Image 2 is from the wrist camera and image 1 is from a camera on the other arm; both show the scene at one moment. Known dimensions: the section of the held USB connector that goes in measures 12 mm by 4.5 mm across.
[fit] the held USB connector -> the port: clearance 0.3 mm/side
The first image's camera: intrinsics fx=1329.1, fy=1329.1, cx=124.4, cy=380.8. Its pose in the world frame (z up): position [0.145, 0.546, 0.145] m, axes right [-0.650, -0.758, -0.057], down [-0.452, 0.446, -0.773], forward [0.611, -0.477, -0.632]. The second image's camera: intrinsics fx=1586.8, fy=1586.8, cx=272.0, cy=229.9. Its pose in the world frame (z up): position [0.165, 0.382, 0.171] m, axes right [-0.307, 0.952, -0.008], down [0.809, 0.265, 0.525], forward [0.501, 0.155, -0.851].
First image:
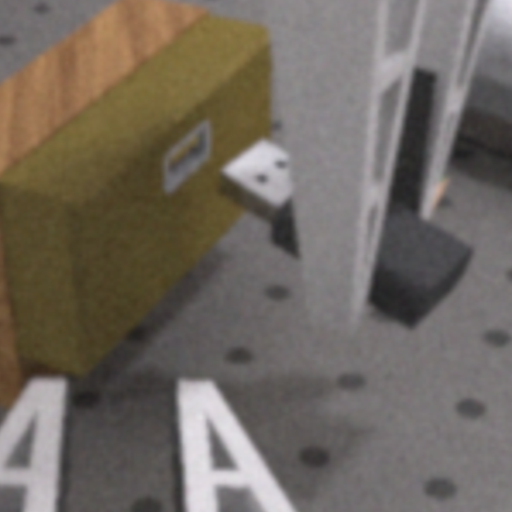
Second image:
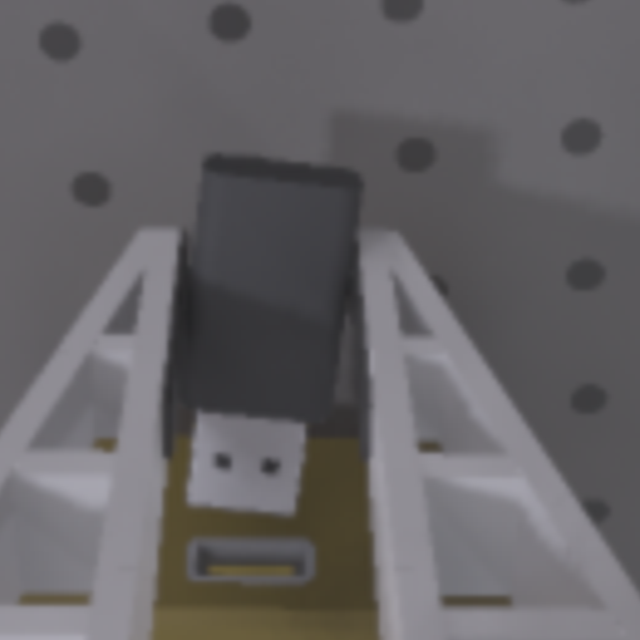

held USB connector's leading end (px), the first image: (239, 164)
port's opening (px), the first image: (187, 156)
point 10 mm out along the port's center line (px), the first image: (241, 170)
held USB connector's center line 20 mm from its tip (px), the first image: (342, 227)
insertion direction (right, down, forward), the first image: [-0.85, -0.30, 0.44]
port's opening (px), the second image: (250, 560)
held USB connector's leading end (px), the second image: (240, 501)
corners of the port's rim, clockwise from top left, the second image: (196, 544), (305, 545), (305, 576), (194, 575)
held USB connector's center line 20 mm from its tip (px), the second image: (262, 334)
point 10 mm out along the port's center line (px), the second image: (250, 493)
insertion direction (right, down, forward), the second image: [-0.01, 0.85, 0.52]
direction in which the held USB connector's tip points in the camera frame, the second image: [-0.12, 0.95, 0.29]
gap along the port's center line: 9.0 mm
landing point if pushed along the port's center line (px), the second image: (241, 561)
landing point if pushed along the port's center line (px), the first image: (190, 152)

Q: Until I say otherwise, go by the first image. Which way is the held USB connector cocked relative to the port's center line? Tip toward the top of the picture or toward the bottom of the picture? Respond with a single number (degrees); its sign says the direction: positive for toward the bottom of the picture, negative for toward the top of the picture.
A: -16

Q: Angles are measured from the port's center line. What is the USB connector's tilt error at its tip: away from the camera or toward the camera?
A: The tip is off by 3° toward the camera.

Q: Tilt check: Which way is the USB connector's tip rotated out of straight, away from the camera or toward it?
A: The tip is rotated 3° toward the camera.

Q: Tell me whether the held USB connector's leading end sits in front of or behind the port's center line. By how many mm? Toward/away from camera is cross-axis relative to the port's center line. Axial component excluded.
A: behind, 0.8 mm

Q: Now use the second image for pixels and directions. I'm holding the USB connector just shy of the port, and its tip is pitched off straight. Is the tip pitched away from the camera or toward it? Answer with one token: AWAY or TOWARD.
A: TOWARD

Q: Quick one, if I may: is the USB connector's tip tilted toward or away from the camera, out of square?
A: Toward
